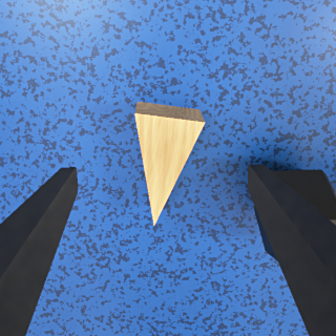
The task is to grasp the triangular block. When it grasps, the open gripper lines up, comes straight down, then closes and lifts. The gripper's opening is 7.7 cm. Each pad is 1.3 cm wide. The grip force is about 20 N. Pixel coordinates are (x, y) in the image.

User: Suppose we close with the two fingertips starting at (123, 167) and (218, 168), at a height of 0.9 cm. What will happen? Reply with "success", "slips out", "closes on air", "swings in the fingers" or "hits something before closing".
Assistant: success
